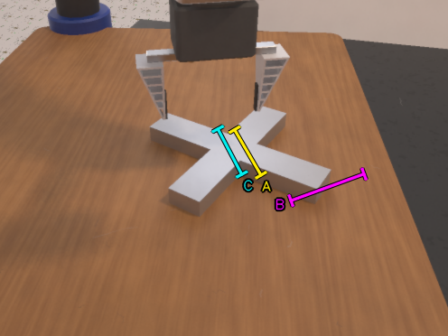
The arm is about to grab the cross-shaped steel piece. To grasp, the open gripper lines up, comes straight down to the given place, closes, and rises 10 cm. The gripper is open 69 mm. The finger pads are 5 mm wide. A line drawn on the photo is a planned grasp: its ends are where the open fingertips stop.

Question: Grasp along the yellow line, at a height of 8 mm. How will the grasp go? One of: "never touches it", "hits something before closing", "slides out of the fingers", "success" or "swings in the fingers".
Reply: hits something before closing
